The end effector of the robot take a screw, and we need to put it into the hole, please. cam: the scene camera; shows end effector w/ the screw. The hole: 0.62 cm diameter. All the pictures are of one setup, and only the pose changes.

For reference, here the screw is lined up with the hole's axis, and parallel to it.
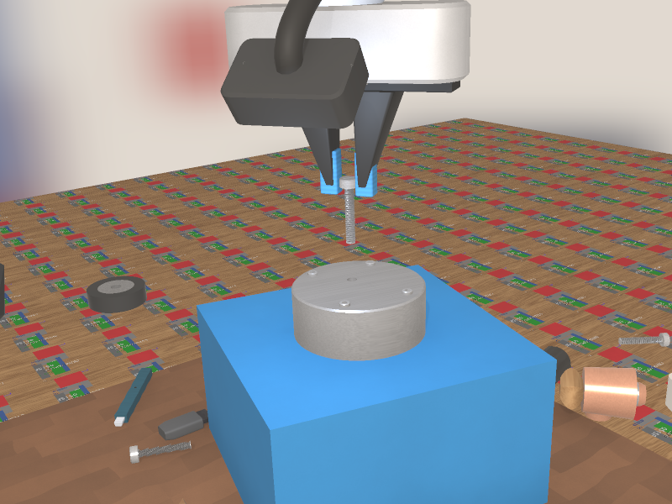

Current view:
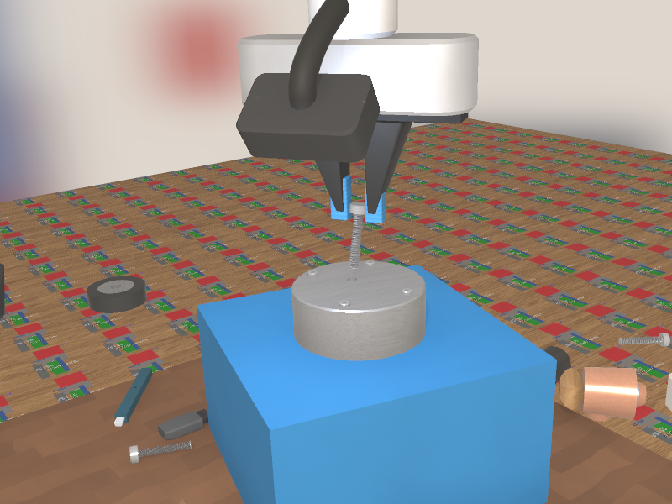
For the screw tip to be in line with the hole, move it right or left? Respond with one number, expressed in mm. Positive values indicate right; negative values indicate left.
-1

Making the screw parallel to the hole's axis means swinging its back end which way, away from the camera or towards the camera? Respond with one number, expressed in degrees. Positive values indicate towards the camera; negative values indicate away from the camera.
4
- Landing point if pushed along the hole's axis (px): (354, 277)

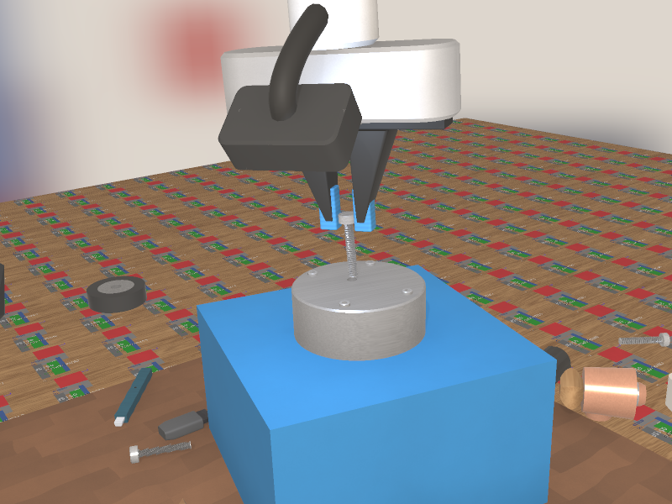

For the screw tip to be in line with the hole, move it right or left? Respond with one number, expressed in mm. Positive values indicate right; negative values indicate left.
-1

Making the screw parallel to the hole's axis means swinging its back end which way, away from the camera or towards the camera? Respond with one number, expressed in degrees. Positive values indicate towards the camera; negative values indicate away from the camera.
1
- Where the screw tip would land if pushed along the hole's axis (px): (353, 278)

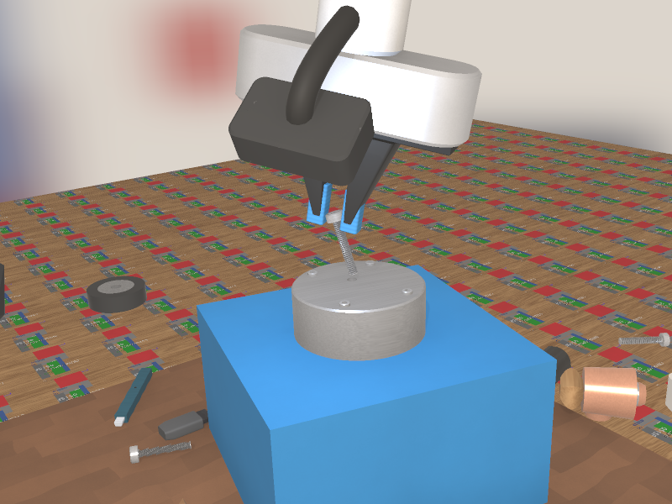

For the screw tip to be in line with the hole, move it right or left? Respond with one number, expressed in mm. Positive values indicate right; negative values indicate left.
-1

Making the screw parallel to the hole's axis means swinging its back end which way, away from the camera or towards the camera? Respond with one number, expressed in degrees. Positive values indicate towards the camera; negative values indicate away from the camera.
7
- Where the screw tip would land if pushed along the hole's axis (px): (353, 279)

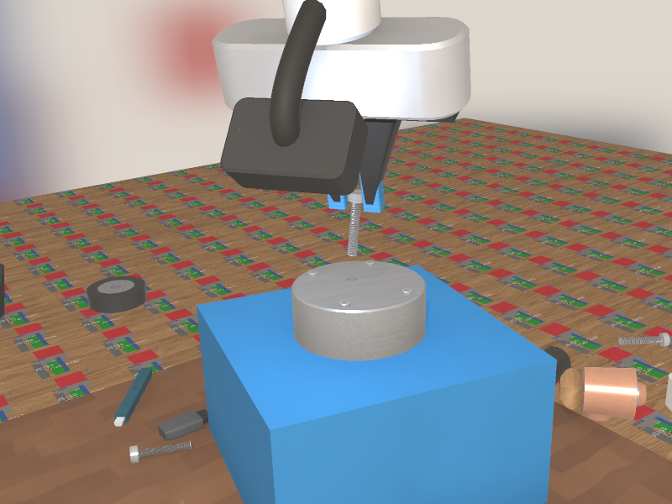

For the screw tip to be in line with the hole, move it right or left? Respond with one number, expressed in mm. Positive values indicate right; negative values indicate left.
-1

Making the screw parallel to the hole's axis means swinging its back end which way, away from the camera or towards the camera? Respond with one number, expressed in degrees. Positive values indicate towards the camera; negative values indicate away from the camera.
-2
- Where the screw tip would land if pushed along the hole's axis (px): (352, 278)

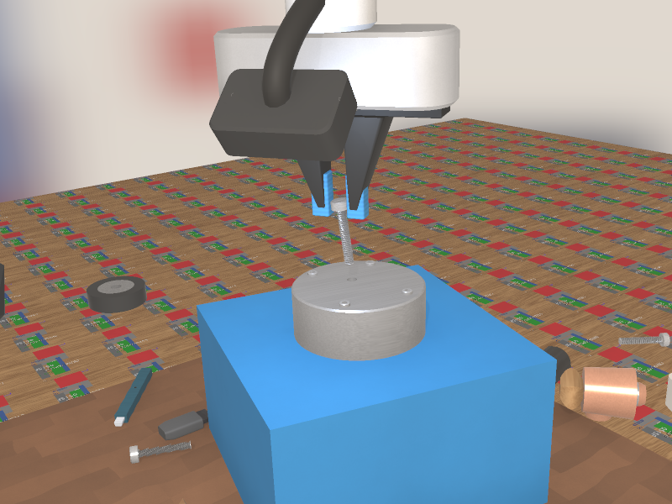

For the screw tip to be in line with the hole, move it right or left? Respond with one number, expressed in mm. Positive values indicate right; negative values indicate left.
1

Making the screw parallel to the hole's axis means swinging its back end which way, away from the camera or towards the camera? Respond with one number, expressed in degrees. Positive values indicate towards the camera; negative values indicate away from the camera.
0
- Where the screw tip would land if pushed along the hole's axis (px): (350, 281)

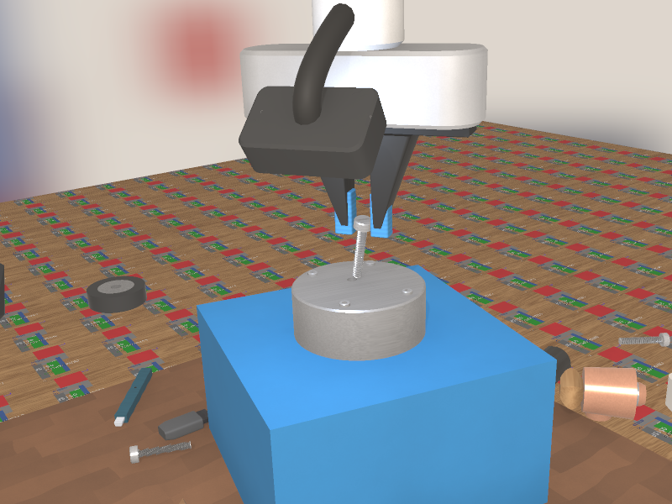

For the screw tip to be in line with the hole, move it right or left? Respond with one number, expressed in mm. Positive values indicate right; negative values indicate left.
-3

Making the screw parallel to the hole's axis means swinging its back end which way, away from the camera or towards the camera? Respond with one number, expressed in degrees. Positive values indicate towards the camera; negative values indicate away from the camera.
-14
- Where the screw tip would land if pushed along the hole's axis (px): (356, 279)

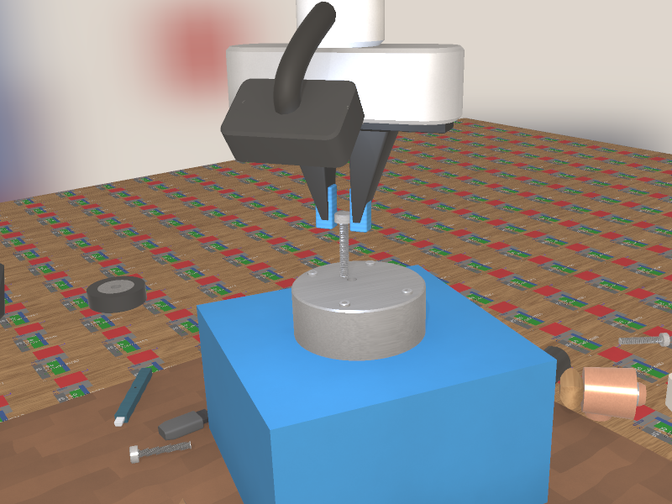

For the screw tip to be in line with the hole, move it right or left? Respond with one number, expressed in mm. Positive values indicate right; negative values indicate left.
5

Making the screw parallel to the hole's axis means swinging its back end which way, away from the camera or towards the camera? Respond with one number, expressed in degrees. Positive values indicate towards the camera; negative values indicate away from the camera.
2
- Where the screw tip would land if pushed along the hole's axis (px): (344, 278)
